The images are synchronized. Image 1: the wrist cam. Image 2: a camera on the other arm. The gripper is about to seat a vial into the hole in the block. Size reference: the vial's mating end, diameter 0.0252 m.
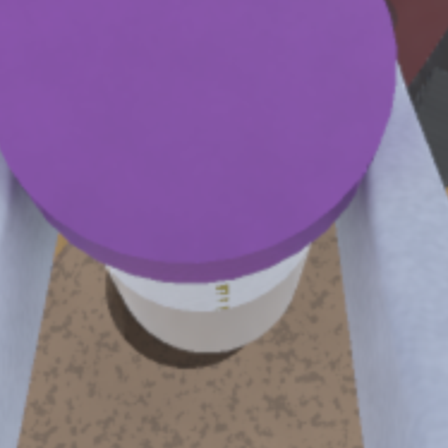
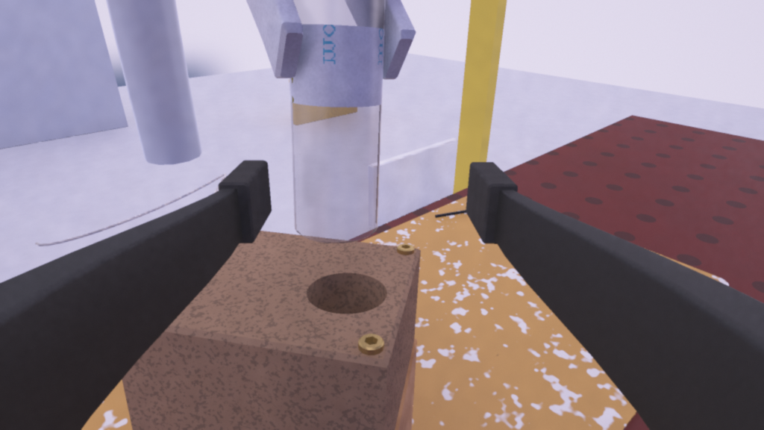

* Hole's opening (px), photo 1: [188, 282]
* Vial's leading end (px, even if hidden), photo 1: [208, 259]
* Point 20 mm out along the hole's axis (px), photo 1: [184, 257]
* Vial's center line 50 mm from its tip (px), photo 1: [199, 158]
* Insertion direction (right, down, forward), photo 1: [0.00, 0.36, 0.93]
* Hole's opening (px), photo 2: [347, 291]
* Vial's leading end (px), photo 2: [336, 228]
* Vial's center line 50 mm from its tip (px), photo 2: [336, 55]
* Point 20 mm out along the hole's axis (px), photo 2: [347, 235]
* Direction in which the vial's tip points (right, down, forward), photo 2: [-0.04, 0.94, 0.34]
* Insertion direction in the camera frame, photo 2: [-0.04, 0.94, 0.35]
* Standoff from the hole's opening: 22 mm
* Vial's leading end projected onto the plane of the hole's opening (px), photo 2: [336, 292]
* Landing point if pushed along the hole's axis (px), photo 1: [210, 286]
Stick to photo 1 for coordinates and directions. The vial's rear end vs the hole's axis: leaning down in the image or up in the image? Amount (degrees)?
0 deg
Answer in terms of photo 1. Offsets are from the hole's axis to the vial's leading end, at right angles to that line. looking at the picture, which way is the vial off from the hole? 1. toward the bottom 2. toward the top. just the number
1
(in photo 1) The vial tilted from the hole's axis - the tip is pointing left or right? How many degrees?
0 deg
